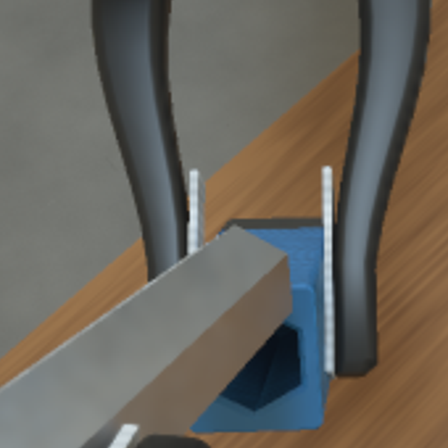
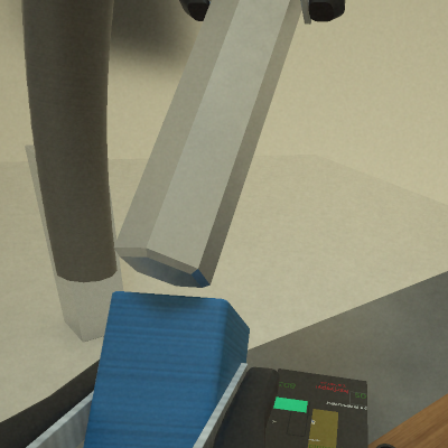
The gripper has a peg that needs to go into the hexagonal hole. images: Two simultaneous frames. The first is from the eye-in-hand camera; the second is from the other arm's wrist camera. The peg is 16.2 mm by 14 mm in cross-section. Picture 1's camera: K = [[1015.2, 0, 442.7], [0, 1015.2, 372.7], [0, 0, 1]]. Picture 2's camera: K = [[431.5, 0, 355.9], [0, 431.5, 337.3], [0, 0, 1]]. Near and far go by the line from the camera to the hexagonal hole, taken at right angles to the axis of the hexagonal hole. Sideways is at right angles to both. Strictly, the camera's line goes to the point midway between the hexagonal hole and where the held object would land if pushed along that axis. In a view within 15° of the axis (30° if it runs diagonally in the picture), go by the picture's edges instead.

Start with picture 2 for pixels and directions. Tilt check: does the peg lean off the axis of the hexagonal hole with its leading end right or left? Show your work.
Leading end at [162, 272]
50 mm back along its center line: [246, 41]
If it were straight, that would be at [202, 32]
The difference has a component of 46.1 px right
At about 5.64 px/mm, that's 46.1 / 5.64 = 8.2 mm
Its rear end leans asin(8.2 / 50) = 9° that way, so its leading end points left
Final answer: Left
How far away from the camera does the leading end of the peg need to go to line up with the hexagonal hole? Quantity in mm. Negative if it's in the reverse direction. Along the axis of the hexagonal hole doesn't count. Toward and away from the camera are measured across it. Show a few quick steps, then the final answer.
Picture 2: leading end at [162, 272], hexagonal hole at [189, 311]
Picture 1: leading end at [244, 280], hexagonal hole at [249, 361]
Let g be the gap along the axis, d the offset away from picture 2's camera, and s the offset to the right in picture 2
s ≈ -5.5 mm
In picture 2 it looks 5.9 mm out along the axis: 0.97 g - 0.23 d - 0.01 s = 5.9
In picture 1 it looks -10.4 mm out along the axis: 0.37 g + 0.64 d + 0.67 s = -10.4
Solving: g = 3.1 mm, d = -12.3 mm
Final answer: 12.3
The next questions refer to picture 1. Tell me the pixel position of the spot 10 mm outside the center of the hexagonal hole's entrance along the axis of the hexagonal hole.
[239, 386]
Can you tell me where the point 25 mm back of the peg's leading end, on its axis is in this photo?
[177, 339]
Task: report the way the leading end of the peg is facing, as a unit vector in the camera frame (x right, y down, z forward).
[0.13, -0.36, 0.92]
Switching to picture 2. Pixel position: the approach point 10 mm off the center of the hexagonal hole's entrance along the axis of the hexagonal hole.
[196, 264]
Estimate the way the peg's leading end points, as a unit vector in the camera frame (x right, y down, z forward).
[-0.23, 0.95, -0.23]
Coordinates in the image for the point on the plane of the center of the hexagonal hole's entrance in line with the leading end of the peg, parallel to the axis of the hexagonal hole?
[159, 290]
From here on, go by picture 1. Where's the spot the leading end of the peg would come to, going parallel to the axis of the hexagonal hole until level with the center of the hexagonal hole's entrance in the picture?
[247, 274]
